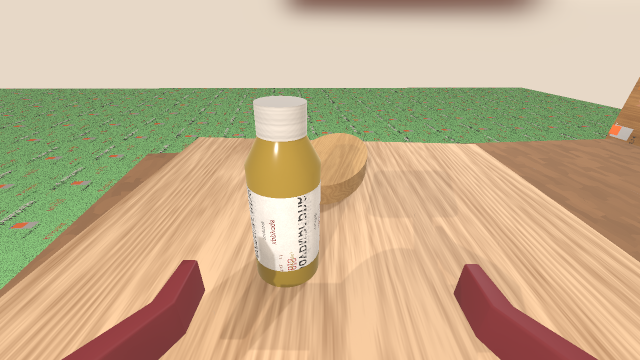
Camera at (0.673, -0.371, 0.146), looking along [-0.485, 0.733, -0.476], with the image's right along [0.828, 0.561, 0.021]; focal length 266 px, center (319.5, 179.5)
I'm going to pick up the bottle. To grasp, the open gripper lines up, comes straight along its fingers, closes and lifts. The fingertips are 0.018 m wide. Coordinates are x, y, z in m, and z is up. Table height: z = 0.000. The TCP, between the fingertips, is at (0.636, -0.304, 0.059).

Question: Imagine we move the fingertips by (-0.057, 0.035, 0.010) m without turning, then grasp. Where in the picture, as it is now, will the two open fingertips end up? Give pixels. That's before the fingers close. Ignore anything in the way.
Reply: (191, 181) and (369, 184)

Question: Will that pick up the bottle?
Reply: Yes.
